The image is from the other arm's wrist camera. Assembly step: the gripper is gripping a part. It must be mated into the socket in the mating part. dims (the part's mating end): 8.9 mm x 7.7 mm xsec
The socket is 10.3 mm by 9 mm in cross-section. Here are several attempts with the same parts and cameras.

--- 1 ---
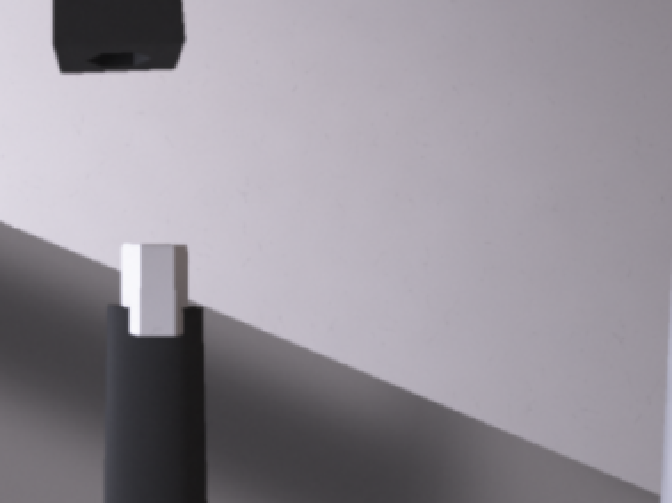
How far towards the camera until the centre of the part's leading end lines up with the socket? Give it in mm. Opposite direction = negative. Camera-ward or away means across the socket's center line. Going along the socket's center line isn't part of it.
-6.8
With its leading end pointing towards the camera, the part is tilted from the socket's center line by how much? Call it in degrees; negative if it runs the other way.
2
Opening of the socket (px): [118, 59]
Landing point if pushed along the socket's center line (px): [143, 47]

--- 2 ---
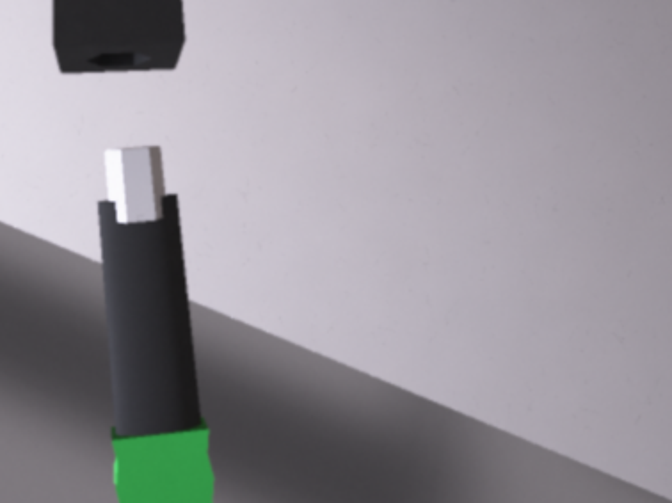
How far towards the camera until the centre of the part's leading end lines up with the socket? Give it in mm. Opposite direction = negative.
6.7
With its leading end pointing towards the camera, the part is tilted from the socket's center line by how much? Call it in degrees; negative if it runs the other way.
9
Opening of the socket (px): [118, 59]
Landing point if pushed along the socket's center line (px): [128, 68]
